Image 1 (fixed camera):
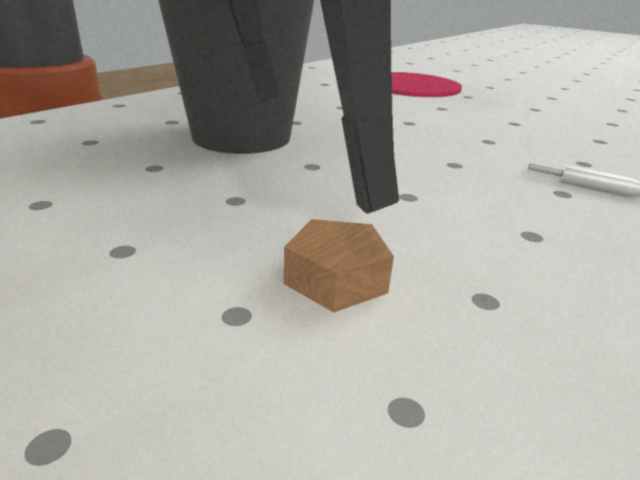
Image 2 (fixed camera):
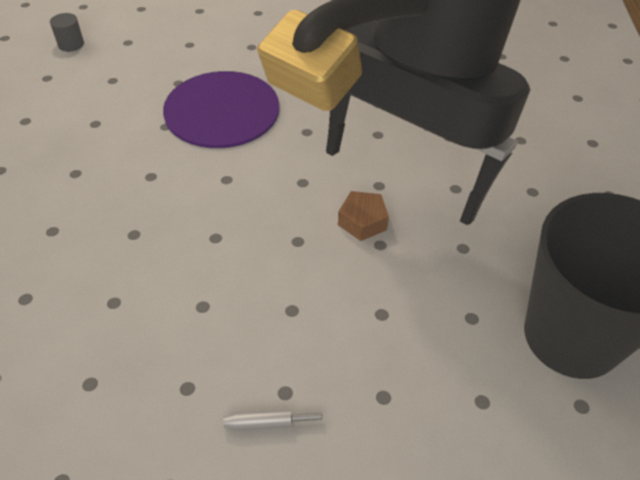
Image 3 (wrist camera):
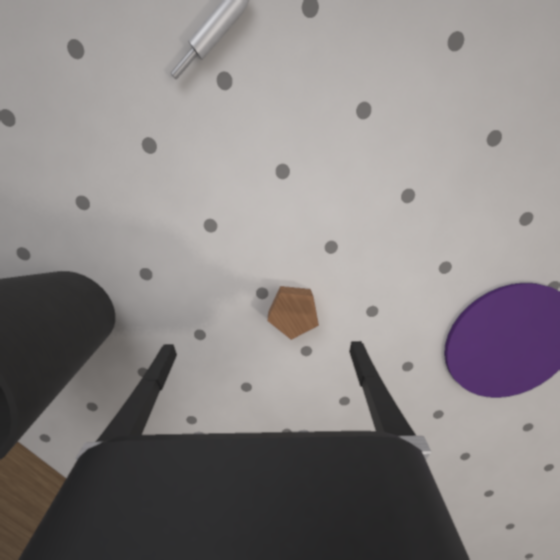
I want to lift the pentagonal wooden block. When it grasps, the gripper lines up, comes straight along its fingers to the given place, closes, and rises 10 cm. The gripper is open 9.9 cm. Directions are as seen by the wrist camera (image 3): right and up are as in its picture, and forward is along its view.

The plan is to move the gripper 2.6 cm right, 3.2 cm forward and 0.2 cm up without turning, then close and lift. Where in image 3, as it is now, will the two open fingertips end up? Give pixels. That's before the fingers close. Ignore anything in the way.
(232, 334) and (373, 331)

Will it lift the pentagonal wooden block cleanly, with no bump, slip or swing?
No.

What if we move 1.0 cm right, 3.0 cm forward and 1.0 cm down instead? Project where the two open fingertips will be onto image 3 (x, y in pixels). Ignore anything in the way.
(208, 351) and (352, 349)

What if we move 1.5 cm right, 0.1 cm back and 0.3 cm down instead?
(202, 355) and (377, 352)

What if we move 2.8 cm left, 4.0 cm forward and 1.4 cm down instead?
(160, 353) and (296, 351)
